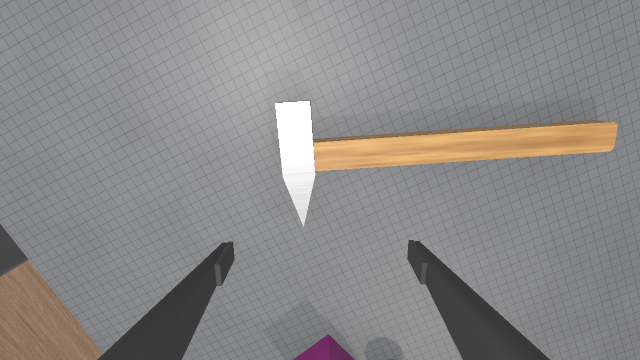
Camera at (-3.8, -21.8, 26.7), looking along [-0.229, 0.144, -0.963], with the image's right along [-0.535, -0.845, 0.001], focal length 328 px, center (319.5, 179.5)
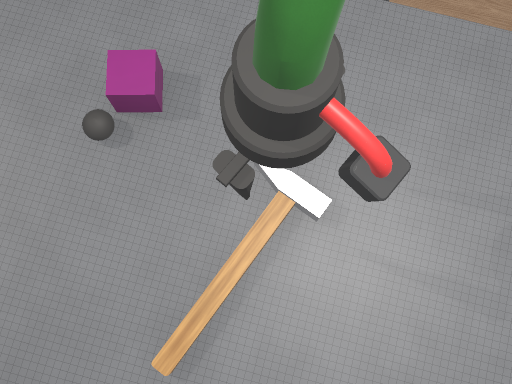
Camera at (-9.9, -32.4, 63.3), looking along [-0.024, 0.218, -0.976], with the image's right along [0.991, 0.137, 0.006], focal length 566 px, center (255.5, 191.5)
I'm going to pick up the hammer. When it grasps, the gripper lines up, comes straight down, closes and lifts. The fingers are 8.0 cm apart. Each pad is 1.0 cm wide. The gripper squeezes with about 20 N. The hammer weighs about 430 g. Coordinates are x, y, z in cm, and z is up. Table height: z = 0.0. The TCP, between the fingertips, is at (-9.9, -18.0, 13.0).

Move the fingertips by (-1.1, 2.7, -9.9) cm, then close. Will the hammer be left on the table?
Yes

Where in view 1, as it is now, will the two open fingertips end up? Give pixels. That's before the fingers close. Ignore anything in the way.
(247, 216) and (350, 215)

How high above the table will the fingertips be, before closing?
3.1 cm
